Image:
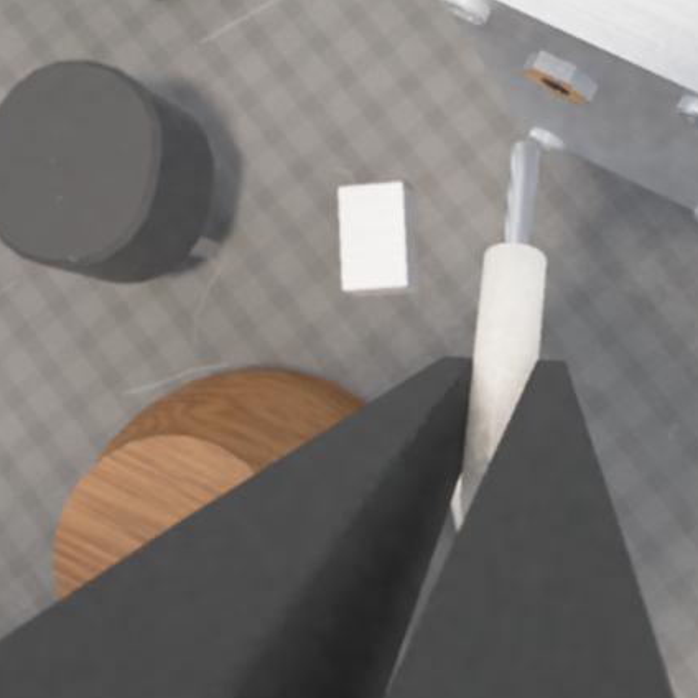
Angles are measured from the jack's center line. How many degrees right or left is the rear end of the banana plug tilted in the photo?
17° right.
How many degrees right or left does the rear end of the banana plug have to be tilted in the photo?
17° left.
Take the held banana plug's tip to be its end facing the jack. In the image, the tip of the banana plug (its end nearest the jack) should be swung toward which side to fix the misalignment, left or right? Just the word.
right
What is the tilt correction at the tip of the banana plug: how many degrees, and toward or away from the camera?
29° toward the camera
